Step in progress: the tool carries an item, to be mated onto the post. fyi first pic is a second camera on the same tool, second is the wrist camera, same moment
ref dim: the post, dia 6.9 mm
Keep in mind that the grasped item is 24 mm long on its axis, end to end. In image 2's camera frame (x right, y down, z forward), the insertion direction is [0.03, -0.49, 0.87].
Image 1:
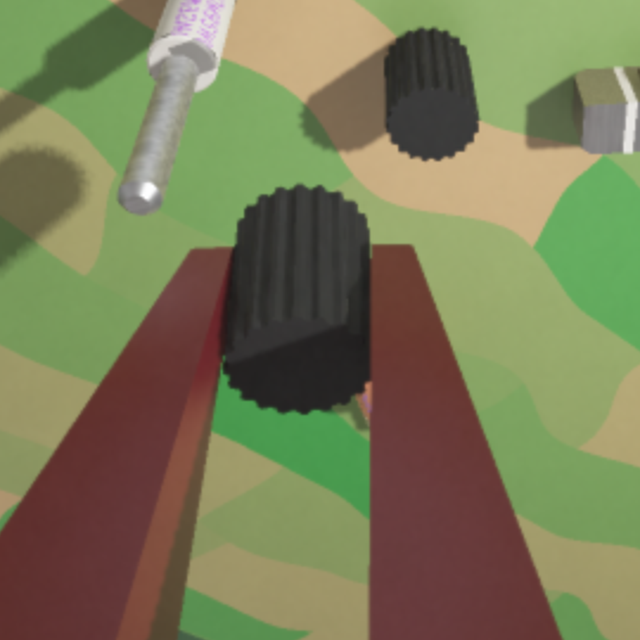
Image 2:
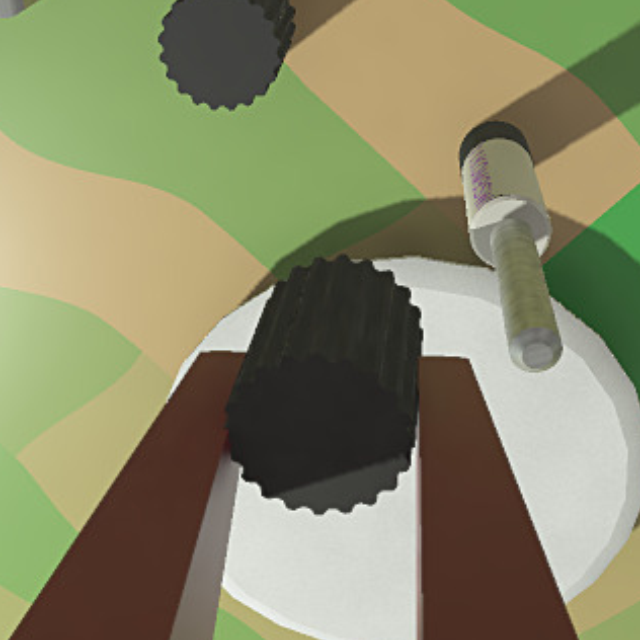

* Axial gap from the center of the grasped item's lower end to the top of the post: 1.8 mm
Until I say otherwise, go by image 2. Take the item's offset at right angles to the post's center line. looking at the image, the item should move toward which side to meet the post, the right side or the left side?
the right side
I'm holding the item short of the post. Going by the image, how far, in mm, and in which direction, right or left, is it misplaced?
24.1 mm, left
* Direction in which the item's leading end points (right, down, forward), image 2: [0.08, -0.47, 0.88]
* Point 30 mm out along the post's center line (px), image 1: x=84, y=373
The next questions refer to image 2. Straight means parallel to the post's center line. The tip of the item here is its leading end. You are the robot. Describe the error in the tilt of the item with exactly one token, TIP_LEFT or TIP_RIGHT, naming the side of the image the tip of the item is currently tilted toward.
TIP_RIGHT
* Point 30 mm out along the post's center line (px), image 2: x=570, y=511
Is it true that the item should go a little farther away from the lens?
Yes
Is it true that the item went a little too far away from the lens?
No
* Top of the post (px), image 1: x=137, y=205
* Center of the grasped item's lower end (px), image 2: x=342, y=328
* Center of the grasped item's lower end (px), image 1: x=303, y=233
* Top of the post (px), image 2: x=537, y=356
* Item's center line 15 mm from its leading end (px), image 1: x=301, y=312
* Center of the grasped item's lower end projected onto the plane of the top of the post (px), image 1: x=303, y=224
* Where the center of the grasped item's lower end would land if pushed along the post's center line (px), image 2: x=343, y=320
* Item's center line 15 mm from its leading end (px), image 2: x=328, y=392
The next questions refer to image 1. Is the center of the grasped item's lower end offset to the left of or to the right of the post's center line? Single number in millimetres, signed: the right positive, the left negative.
24.9
